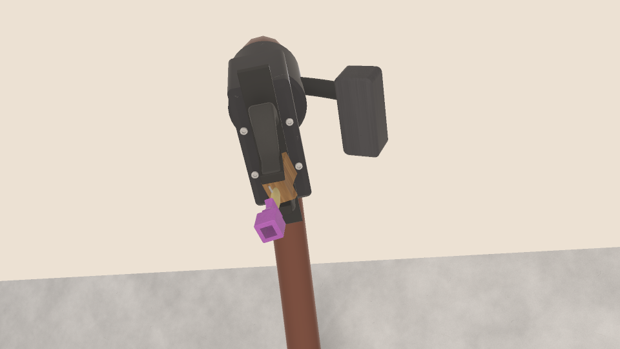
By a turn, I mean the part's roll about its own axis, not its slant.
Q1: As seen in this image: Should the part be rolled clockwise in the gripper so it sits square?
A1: yes

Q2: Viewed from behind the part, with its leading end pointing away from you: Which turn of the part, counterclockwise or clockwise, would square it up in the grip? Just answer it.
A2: counterclockwise

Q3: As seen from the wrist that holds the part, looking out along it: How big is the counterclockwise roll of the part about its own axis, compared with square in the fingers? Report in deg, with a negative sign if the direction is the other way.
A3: -14

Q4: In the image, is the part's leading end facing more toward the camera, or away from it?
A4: toward
